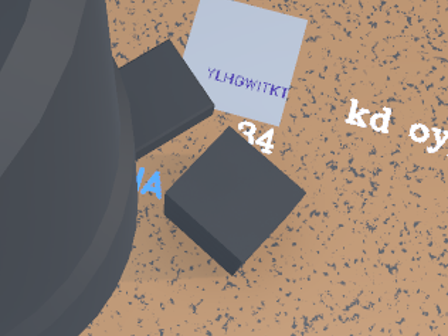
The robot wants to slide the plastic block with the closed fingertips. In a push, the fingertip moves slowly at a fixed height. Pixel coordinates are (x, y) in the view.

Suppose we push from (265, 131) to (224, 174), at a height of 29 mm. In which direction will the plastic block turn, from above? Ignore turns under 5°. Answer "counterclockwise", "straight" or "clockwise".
counterclockwise
